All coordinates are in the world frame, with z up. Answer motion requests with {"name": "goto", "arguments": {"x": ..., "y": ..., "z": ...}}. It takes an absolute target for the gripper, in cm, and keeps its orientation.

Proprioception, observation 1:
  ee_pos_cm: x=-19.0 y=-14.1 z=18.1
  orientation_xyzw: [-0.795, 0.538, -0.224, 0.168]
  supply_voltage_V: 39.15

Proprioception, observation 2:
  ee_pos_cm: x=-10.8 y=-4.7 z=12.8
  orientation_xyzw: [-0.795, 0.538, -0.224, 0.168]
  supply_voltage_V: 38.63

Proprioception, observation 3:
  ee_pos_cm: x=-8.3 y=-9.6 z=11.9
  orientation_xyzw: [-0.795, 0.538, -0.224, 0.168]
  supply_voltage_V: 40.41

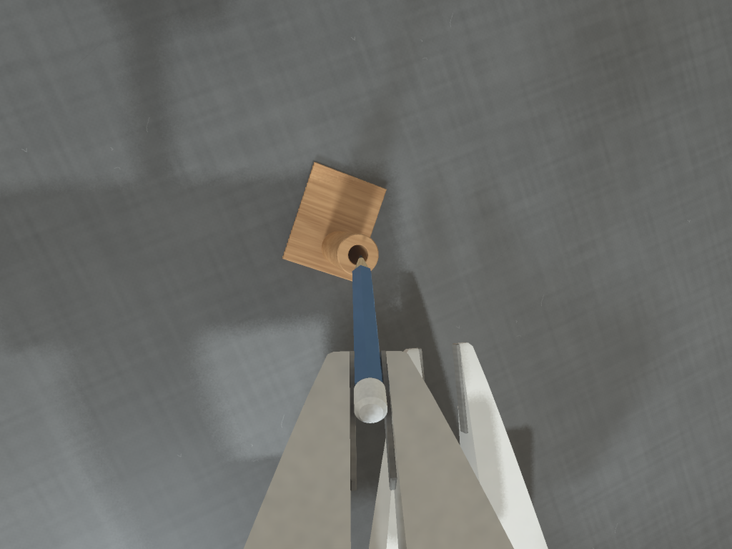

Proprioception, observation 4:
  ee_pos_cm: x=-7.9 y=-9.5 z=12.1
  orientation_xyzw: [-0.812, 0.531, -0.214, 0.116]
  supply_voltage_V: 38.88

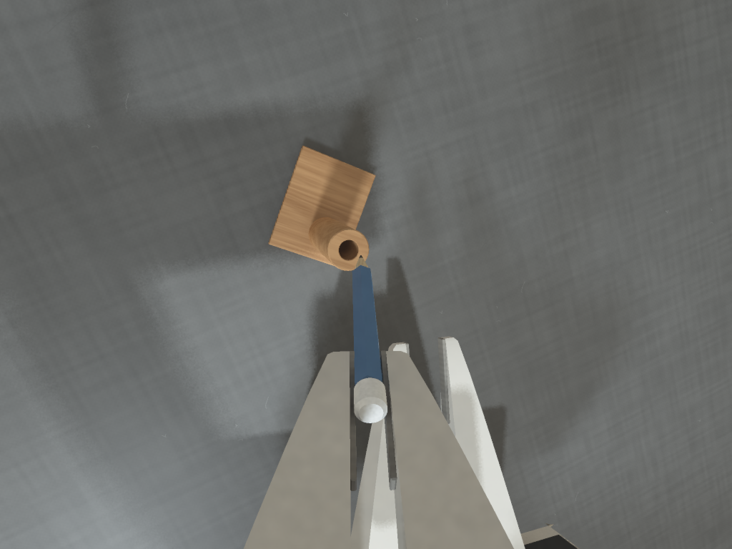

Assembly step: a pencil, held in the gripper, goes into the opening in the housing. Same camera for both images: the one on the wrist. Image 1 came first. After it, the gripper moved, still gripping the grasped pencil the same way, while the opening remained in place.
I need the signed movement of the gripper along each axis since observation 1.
x=11.1 y=4.6 z=-6.0

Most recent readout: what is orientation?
[-0.812, 0.531, -0.214, 0.116]

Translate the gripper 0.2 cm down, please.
{"name": "goto", "arguments": {"x": -7.9, "y": -9.5, "z": 11.9}}
